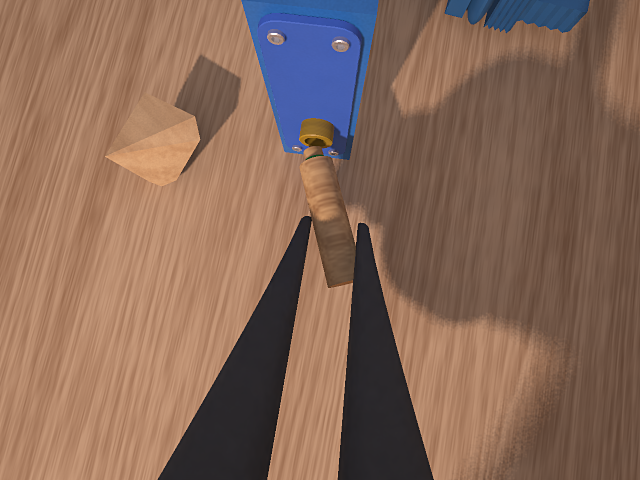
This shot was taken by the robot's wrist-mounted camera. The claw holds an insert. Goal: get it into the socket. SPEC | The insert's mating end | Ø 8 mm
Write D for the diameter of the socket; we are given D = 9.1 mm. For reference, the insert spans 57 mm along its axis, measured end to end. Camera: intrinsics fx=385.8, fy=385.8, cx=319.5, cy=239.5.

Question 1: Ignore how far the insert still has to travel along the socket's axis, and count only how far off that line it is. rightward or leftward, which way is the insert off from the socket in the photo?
leftward
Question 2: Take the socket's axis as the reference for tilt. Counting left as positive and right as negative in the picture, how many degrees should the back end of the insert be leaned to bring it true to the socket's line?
21°
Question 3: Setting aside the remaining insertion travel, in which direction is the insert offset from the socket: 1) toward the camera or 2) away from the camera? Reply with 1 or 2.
2
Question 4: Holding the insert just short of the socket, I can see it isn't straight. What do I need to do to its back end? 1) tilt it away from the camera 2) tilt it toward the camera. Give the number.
1
